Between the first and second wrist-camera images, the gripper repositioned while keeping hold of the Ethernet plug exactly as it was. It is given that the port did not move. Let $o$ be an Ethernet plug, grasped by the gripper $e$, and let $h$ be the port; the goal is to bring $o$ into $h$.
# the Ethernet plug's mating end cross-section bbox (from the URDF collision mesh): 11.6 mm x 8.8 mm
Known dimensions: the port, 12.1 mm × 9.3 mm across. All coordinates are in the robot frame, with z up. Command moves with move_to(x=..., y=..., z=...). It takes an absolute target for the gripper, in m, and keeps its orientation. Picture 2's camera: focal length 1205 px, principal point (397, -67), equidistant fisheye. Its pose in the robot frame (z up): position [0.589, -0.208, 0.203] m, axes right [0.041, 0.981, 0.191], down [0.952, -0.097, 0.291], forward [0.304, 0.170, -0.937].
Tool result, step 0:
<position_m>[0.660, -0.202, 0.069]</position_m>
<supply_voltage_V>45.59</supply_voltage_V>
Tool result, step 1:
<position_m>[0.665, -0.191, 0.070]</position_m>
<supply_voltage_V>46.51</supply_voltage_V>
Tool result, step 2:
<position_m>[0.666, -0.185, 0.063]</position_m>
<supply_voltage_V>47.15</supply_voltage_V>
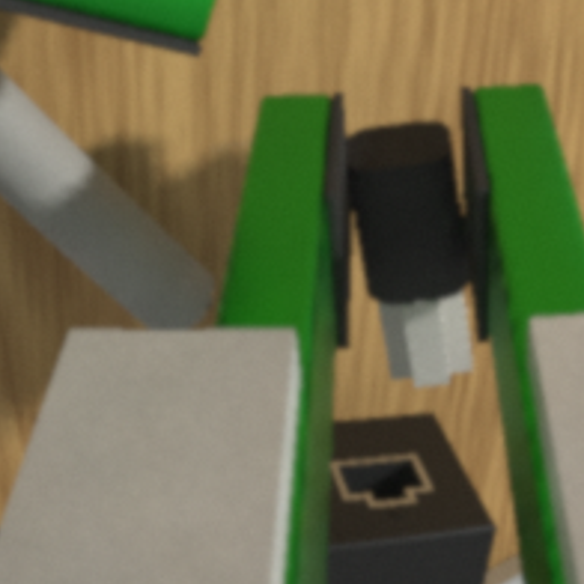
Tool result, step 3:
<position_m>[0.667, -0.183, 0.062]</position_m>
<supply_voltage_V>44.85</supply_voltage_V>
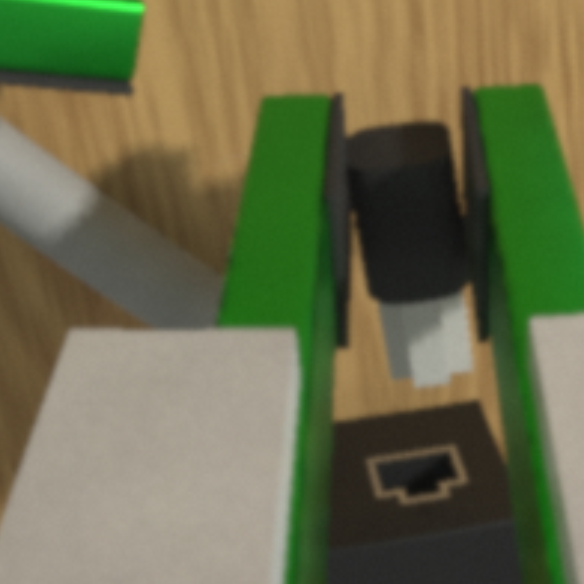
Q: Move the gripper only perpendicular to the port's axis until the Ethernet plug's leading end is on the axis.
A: move_to(x=0.667, y=-0.186, z=0.062)
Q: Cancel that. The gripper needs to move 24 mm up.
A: move_to(x=0.667, y=-0.183, z=0.086)
